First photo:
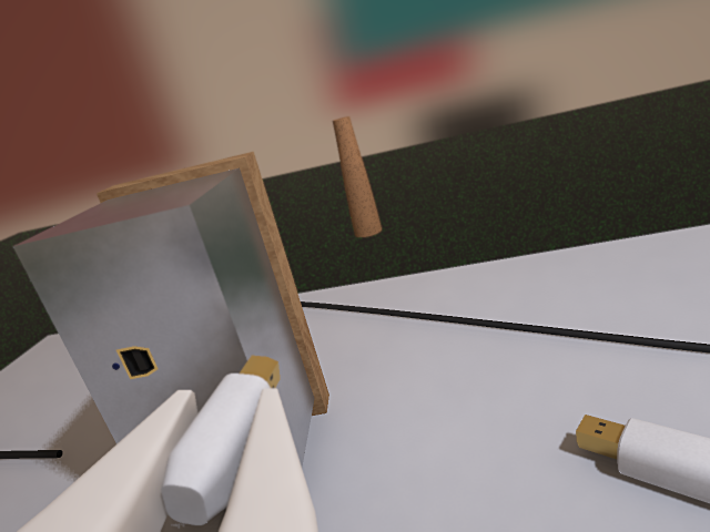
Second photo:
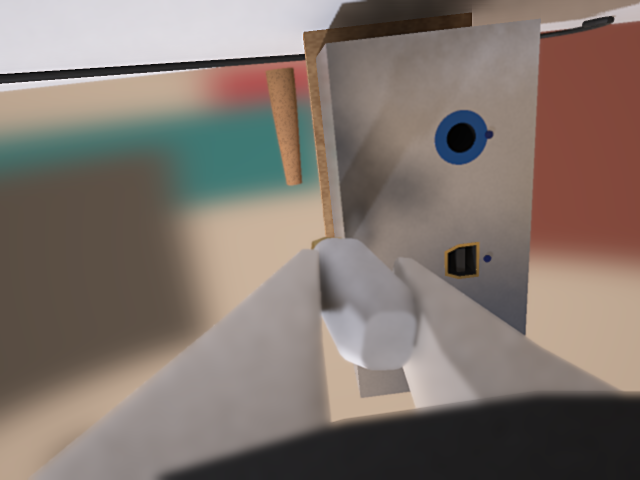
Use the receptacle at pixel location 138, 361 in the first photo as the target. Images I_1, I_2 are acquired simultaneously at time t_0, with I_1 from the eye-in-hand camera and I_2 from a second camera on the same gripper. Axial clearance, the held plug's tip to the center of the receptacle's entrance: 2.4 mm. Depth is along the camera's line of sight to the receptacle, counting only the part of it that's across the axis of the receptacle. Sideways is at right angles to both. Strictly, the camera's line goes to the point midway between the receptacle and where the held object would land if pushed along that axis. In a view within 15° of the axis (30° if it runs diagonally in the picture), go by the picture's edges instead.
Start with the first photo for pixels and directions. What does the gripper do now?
Swing the held plug's tail end 6° right and 7° closer to the camera, pivoting on its tip. Roll it 12° counterclockwise, as seen from its tail end. Move the held plug 30.3 mm left and 18.9 mm farther from the camera. Then push it straight in.

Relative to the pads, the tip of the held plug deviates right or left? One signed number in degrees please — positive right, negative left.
11
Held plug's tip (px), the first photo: (266, 368)
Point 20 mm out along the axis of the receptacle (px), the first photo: (100, 409)
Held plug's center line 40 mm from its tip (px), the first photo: (192, 492)
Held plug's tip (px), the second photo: (325, 252)
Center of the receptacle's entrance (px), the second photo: (461, 261)
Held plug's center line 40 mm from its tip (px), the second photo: (382, 331)
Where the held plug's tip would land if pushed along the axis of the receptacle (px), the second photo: (324, 249)
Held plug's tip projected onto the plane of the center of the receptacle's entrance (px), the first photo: (268, 363)

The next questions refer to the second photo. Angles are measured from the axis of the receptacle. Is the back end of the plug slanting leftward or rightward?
It slants rightward.
